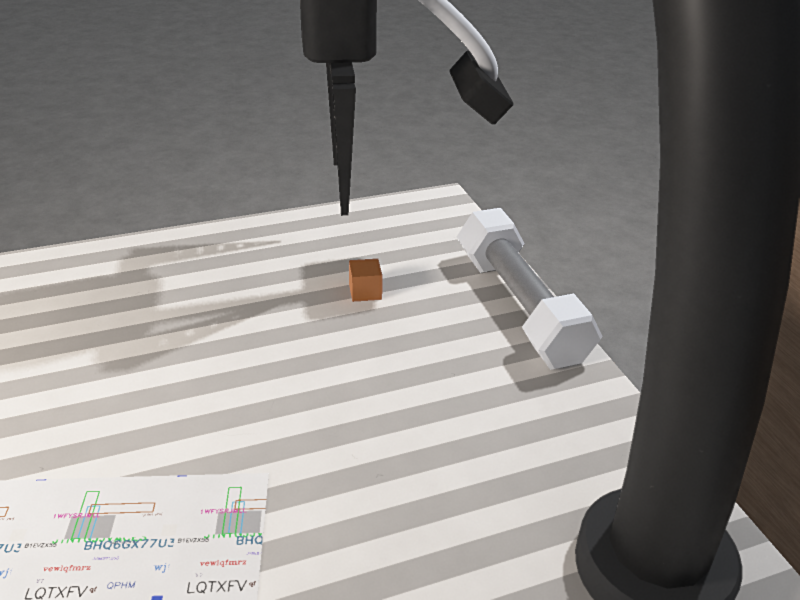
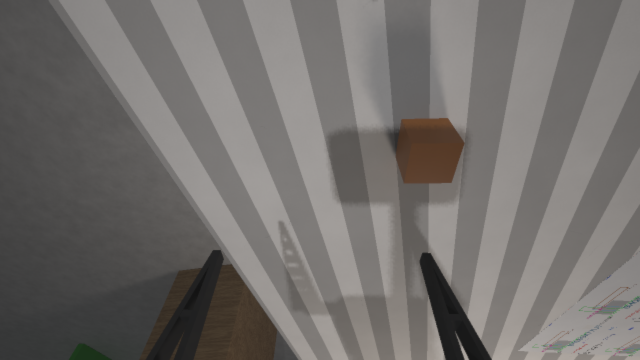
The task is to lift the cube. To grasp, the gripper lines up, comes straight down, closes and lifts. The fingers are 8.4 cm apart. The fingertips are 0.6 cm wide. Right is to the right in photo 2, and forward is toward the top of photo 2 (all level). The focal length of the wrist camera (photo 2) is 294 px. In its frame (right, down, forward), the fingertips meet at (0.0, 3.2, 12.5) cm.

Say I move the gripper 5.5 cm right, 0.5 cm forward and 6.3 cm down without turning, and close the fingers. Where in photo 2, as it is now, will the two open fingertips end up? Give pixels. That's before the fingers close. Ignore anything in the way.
(345, 160) and (491, 161)

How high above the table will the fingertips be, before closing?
0.6 cm

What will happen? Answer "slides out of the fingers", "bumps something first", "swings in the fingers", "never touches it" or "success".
success

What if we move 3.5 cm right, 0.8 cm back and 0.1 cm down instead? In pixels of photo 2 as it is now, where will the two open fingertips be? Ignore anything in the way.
(306, 265) and (497, 268)

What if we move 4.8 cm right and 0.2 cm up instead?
(335, 260) and (538, 262)
